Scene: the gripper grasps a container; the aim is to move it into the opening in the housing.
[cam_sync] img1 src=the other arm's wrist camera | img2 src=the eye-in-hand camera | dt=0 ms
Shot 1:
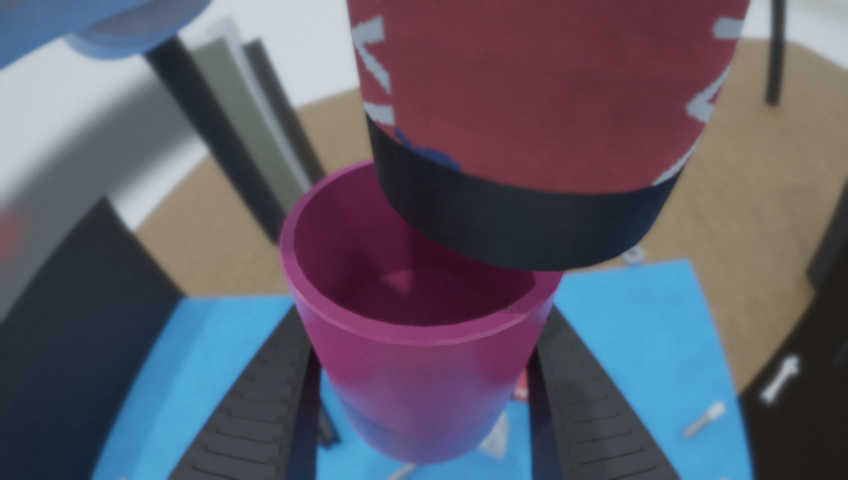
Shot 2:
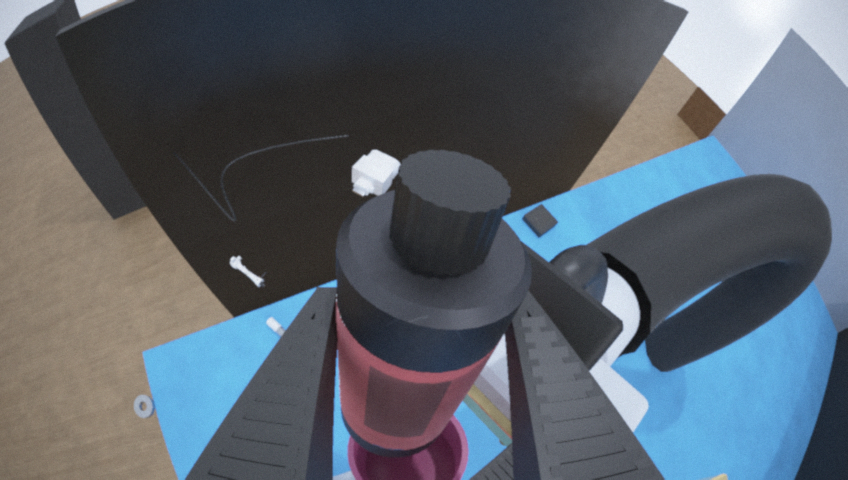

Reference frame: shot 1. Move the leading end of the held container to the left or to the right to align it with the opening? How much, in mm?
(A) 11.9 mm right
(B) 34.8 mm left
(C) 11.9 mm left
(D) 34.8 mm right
C
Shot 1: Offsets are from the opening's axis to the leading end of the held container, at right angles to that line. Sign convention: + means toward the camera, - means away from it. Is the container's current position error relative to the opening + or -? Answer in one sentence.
The error is +.
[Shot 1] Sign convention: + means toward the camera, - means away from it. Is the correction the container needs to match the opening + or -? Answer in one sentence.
The correction is -.
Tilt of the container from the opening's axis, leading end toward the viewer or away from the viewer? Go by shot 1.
Away
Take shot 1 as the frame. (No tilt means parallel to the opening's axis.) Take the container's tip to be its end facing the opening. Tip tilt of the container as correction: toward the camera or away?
As correction, the tip should be tilted 10° toward the camera.
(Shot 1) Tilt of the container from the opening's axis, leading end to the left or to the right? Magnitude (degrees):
Right, 1°
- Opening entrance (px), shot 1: (423, 217)
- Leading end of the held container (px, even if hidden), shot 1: (520, 161)
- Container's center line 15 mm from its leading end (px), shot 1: (537, 42)
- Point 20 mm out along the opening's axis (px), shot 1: (423, 79)
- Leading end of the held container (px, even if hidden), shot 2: (393, 410)
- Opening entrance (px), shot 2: (407, 449)
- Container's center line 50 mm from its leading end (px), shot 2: (416, 325)
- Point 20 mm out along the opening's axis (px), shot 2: (404, 436)
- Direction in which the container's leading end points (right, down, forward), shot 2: [-0.17, 0.74, 0.65]
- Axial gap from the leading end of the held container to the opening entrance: 11.3 mm
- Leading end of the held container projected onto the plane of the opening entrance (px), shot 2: (395, 419)
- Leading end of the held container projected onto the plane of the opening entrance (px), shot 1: (507, 233)
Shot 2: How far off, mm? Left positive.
4.5 mm
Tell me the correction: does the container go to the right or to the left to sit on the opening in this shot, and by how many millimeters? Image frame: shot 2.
To the right, 4.5 millimeters
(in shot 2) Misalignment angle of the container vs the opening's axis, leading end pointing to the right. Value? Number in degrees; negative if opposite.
-10
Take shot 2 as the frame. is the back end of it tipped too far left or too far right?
right
